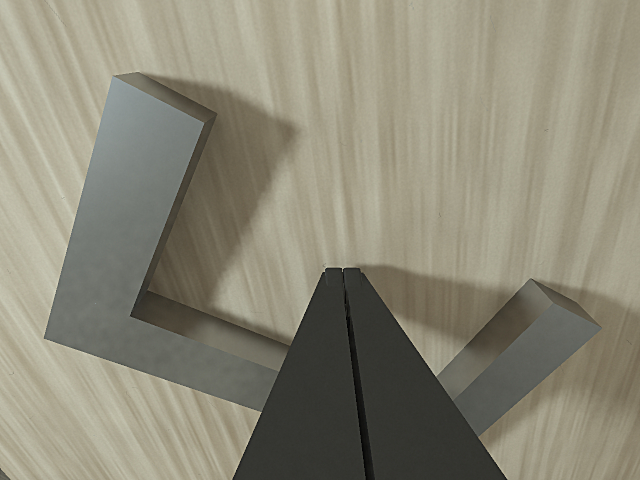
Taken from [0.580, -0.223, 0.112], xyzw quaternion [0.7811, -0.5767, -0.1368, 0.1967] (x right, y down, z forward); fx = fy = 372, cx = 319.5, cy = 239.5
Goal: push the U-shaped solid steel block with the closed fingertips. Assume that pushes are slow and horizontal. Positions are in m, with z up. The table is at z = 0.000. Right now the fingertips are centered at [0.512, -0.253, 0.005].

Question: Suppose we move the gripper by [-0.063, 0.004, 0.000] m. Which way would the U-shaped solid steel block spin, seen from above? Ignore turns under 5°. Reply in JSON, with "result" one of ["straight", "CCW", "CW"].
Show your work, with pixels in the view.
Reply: The push goes from [341, 283] to [283, 401].
In the view, it goes mostly down.
The center of mass is at [306, 344].
The push's line passes through the center of mass.
Pushing down, through the center of mass, slides it with almost no turn.
Answer: {"result": "straight"}
